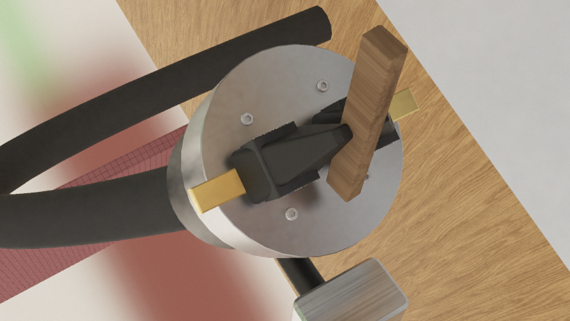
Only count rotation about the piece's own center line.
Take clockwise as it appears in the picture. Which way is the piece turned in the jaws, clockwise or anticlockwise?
anticlockwise
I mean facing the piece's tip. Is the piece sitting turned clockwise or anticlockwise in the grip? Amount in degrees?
anticlockwise, 7.7°
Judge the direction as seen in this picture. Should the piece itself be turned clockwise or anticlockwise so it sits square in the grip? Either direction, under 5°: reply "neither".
clockwise
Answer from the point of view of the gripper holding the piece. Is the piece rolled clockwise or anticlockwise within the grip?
clockwise
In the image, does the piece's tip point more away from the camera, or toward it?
toward
